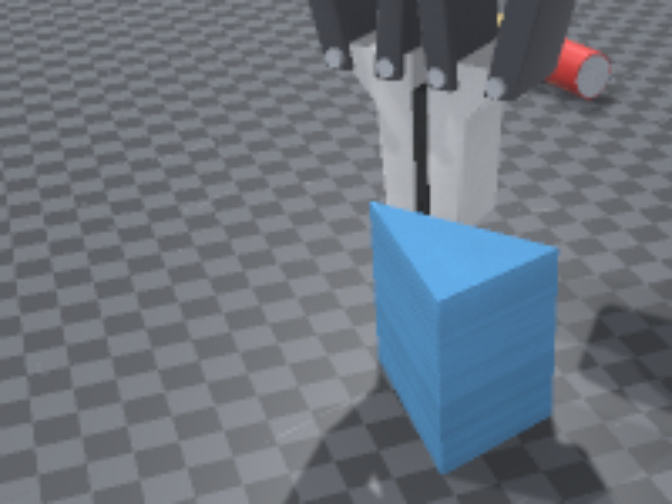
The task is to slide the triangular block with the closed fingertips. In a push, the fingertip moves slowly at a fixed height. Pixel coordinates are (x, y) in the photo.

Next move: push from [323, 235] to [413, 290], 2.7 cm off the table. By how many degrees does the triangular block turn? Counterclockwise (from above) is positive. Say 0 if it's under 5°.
0
